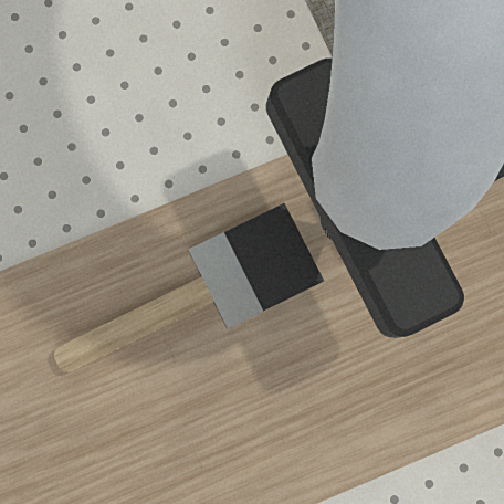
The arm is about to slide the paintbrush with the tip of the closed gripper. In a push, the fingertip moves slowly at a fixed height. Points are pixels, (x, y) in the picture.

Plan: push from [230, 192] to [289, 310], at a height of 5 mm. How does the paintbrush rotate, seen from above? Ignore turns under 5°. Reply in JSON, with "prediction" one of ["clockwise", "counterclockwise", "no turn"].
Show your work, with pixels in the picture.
In the picture, it goes mostly down.
The center of mass is at [211, 287].
The push's line passes right of the center of mass.
Pushing down, right of the center of mass, turns it clockwise.
Answer: {"prediction": "clockwise"}
